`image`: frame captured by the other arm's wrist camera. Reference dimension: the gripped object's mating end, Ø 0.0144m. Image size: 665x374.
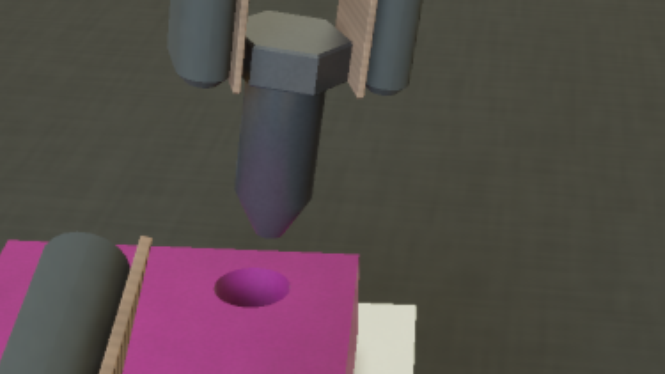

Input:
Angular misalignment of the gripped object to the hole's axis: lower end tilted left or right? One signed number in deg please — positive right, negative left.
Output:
-7
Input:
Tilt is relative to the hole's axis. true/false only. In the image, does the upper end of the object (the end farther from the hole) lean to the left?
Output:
false
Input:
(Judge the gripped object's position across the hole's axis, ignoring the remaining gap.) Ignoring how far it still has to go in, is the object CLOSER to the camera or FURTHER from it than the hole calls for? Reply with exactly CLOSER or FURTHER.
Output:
CLOSER
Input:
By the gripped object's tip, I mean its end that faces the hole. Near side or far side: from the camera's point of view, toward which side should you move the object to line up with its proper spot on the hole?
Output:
Far side
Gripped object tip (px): (268, 232)
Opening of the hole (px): (252, 287)
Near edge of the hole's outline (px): (252, 307)
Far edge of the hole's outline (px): (251, 267)
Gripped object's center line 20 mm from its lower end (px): (279, 134)
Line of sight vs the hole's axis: 58°
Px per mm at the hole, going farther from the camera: 2.7
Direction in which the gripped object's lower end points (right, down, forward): [-0.17, 0.85, 0.50]
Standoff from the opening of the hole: 13.0 mm
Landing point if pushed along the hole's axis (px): (270, 290)
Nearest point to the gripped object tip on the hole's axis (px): (250, 228)
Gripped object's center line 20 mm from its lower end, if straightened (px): (266, 135)
